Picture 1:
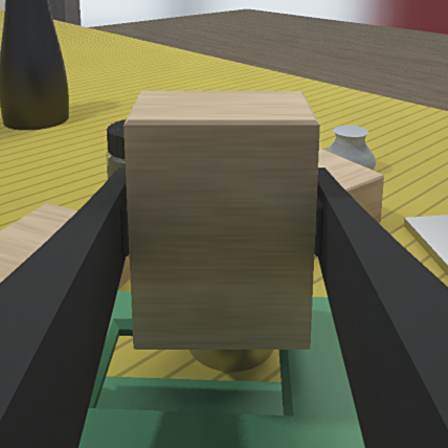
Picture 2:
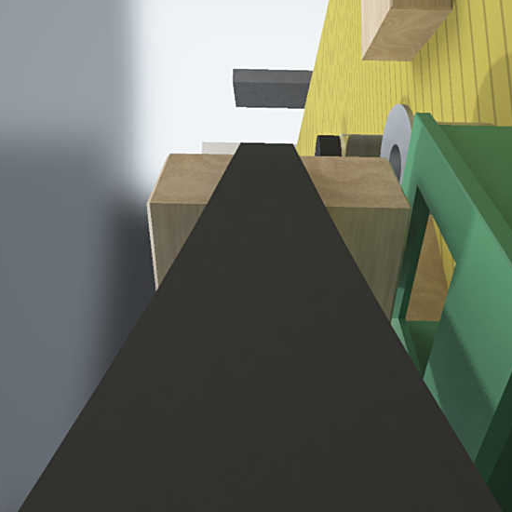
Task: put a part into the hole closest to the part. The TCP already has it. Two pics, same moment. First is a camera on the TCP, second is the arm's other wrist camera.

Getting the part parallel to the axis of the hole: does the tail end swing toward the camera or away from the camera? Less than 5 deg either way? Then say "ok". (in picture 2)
ok
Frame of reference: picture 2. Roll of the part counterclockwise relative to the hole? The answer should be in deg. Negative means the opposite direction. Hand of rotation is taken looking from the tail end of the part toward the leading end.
3
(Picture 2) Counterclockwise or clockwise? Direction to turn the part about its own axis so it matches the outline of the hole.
Clockwise
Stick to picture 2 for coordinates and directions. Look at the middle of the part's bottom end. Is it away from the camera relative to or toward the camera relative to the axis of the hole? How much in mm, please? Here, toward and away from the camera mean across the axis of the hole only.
Away, 2.4 mm
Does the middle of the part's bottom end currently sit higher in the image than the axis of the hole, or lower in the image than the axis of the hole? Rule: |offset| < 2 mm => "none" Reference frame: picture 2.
Higher
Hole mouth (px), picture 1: (193, 361)
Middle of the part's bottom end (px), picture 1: (221, 317)
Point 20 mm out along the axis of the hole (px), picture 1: (192, 295)
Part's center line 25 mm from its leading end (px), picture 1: (221, 236)
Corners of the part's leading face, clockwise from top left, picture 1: (150, 289), (293, 289), (305, 349), (137, 349)
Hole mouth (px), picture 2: (415, 296)
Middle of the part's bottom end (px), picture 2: (388, 252)
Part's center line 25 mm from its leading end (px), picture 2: (298, 250)
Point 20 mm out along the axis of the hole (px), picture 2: (341, 294)
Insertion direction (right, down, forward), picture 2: [1.00, 0.02, 0.01]
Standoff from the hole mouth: 6.5 mm
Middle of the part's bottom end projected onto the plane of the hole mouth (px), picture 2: (411, 252)
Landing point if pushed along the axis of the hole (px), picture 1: (221, 337)
